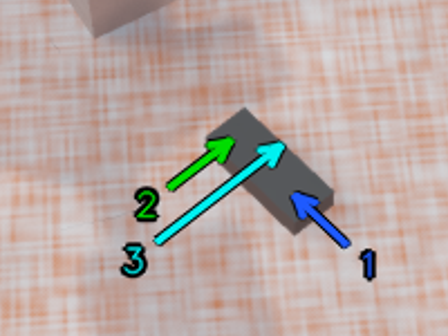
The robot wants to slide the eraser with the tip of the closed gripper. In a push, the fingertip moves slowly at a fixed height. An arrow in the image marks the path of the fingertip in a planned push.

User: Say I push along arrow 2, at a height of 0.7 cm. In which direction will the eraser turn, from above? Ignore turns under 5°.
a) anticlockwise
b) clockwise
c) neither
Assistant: b
